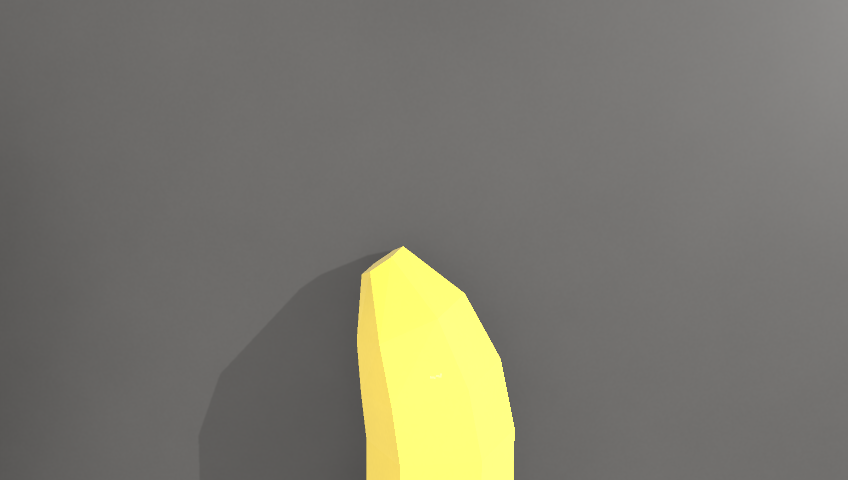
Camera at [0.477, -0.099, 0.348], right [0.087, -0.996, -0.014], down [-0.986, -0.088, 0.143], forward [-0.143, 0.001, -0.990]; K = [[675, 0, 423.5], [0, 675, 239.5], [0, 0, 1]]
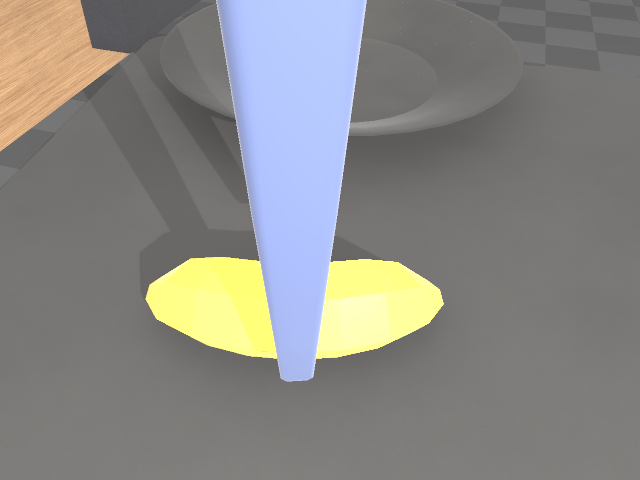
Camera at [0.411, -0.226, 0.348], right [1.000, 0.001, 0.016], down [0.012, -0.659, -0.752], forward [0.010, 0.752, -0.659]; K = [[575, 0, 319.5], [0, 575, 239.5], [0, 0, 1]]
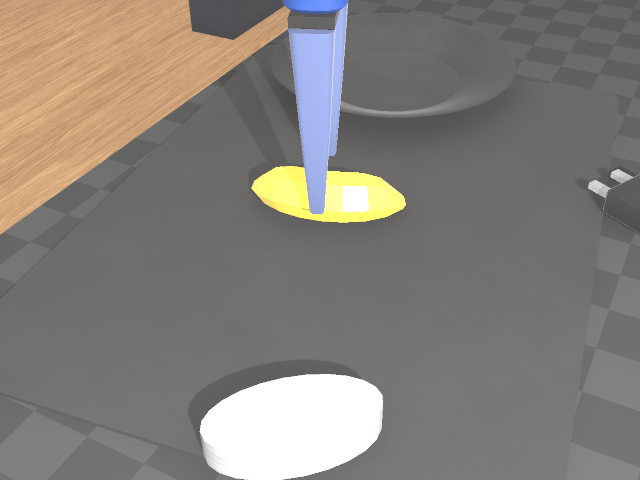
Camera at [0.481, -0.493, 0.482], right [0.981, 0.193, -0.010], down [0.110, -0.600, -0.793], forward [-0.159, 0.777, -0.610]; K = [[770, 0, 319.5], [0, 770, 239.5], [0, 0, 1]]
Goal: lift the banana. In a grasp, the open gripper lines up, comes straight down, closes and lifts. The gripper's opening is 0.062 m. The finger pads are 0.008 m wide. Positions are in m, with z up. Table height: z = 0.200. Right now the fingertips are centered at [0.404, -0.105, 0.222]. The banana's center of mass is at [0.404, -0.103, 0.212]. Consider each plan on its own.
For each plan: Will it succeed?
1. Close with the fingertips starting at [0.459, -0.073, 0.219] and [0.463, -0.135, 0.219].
No
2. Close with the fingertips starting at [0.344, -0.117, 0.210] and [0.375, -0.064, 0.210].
No
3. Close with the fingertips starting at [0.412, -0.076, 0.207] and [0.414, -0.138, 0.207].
Yes
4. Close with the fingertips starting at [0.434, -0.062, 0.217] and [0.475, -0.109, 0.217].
No
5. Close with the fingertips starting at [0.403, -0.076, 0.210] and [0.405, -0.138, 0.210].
Yes
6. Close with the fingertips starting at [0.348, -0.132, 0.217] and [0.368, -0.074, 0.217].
No
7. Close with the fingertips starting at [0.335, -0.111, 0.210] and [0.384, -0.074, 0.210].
No
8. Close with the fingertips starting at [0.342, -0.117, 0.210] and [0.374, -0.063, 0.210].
No
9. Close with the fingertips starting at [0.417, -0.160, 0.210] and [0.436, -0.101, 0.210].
No
